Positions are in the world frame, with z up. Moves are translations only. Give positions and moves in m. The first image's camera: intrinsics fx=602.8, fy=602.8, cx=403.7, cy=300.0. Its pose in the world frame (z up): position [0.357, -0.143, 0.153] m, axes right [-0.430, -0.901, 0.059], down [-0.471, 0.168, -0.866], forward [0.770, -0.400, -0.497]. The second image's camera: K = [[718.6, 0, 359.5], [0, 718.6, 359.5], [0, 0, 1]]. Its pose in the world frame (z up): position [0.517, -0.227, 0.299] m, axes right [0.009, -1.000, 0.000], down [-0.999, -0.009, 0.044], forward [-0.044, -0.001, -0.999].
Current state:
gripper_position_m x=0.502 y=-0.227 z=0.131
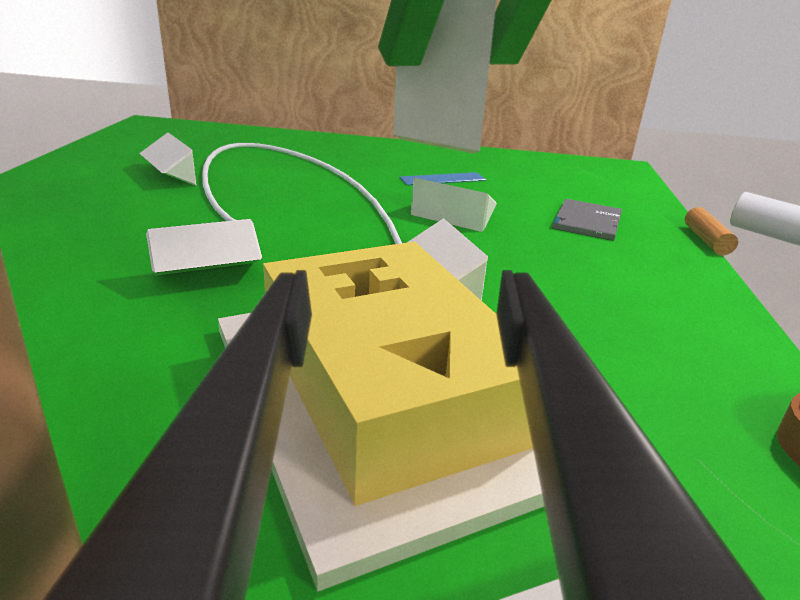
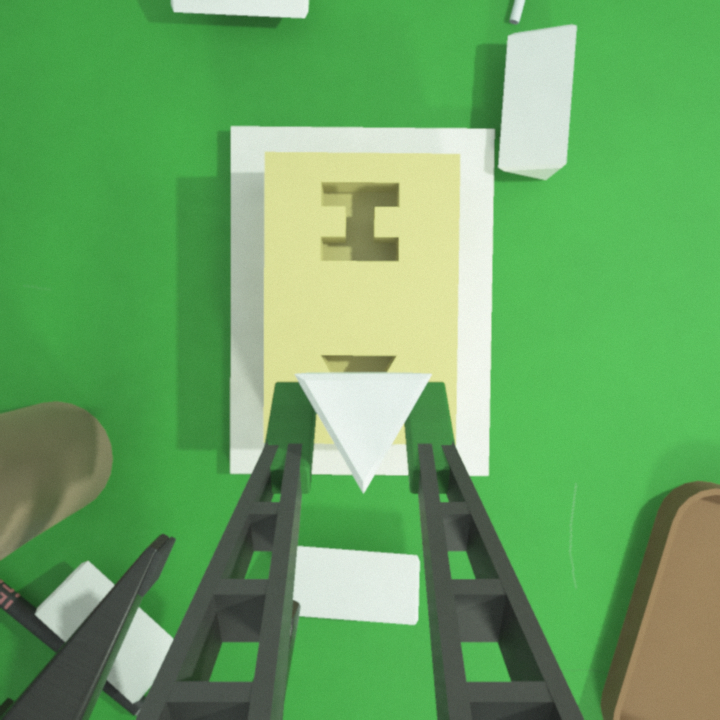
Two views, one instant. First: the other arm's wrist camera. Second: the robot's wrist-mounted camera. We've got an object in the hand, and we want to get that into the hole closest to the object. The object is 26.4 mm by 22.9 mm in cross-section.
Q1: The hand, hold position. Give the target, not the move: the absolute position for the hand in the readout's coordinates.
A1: x=0.502 y=-0.227 z=0.131
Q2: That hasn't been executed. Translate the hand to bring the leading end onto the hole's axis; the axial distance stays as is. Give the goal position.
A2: x=0.504 y=-0.227 z=0.131
